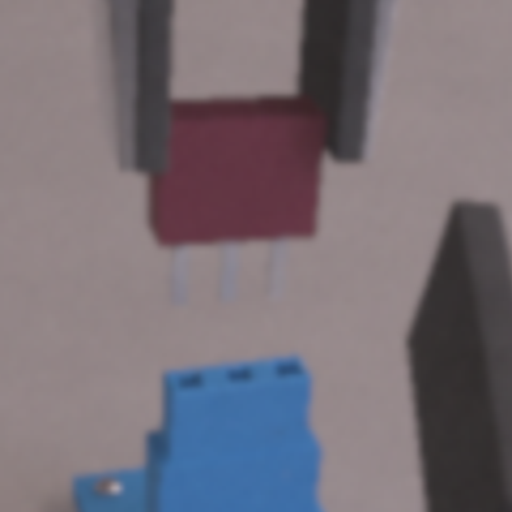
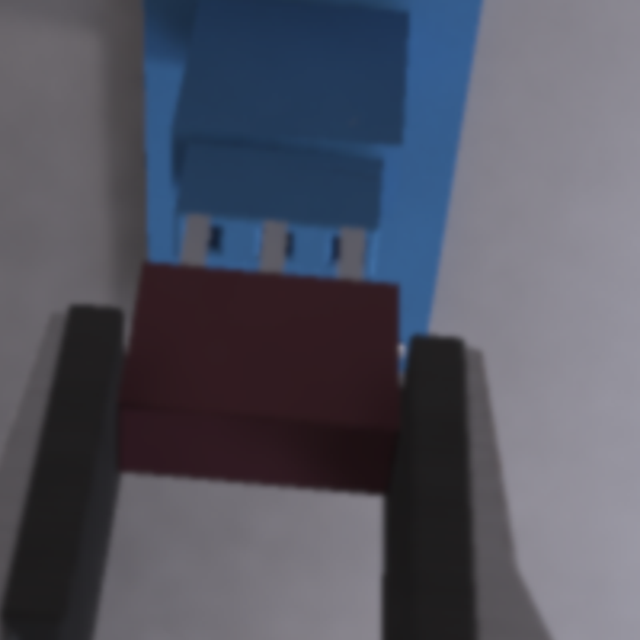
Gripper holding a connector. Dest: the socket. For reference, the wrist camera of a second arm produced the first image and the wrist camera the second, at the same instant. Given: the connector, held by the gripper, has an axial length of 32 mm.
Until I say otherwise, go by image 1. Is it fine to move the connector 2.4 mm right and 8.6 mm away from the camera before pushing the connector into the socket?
No. That move goes the wrong way. Shift the connector 2.4 mm right and 8.6 mm toward the camera. Then slide it straight in.
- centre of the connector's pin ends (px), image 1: x=226, y=298
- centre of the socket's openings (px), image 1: x=237, y=373
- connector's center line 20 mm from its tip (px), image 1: x=233, y=182
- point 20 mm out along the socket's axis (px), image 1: x=243, y=261
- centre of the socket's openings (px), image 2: x=274, y=245
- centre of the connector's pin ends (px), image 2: x=275, y=230
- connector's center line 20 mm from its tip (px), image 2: x=263, y=360
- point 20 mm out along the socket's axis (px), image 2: x=257, y=369
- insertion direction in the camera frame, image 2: [0.11, -0.74, 0.66]
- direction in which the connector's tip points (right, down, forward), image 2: [0.08, -0.73, 0.68]
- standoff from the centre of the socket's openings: 8.4 mm
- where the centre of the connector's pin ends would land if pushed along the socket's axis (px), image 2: x=281, y=181
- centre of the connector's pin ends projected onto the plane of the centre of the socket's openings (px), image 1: x=224, y=343
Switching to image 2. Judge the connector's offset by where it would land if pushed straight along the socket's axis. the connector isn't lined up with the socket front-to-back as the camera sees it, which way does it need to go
back, away from the camera
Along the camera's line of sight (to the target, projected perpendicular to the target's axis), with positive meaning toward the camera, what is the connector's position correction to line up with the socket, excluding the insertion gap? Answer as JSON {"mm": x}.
{"mm": -8.9}
